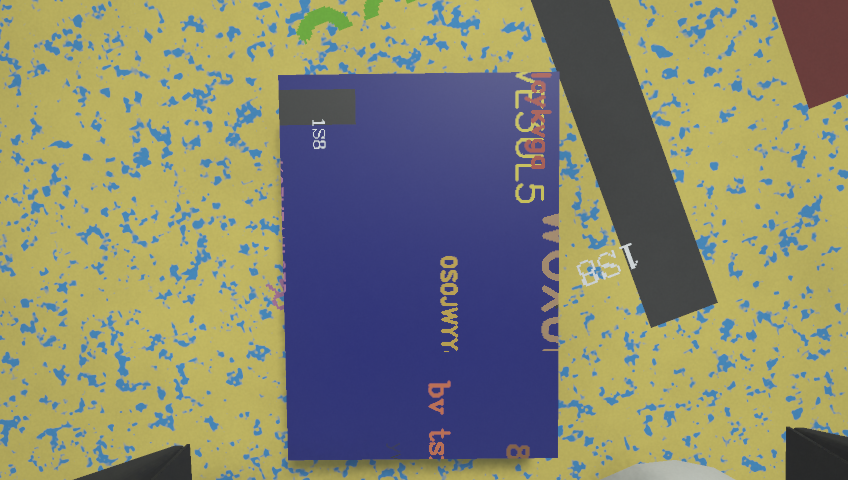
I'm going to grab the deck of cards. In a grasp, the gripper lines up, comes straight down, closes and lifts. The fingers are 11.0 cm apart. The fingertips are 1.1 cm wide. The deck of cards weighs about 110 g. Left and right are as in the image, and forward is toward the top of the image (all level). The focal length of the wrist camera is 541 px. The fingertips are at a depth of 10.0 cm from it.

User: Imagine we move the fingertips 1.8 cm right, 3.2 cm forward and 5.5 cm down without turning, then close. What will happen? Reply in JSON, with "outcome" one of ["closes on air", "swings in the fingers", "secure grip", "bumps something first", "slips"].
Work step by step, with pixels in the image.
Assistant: Open fingertips: (334, 269) and (723, 257)
Their height above the table: 0.2 cm
Way in: a finger hits the deck of cards at (322, 297).
Answer: {"outcome": "bumps something first"}

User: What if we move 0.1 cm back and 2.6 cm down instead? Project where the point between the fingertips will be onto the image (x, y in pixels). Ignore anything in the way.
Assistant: (474, 414)

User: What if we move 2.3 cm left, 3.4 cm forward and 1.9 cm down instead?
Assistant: (372, 270)

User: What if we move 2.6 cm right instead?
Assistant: (627, 463)
